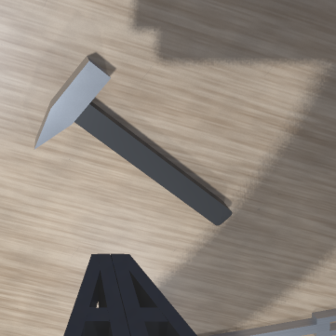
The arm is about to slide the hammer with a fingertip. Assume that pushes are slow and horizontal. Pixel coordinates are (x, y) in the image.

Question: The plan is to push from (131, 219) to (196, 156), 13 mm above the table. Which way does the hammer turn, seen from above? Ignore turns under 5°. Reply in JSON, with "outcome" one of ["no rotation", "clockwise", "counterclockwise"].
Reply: {"outcome": "counterclockwise"}
